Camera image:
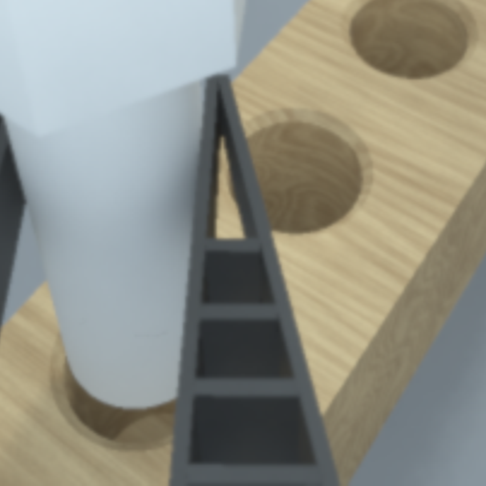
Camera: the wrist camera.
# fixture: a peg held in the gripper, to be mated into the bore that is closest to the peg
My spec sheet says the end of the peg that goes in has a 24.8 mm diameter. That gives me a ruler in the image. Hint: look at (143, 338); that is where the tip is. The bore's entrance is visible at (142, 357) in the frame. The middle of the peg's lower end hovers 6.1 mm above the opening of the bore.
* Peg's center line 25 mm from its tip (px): (129, 251)
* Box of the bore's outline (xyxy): [62, 284, 221, 438]
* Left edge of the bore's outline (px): (62, 376)
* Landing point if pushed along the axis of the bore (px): (146, 357)
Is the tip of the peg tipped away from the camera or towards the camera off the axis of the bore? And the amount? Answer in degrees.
0.0°
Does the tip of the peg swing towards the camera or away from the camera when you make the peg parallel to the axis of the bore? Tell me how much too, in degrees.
0.0°
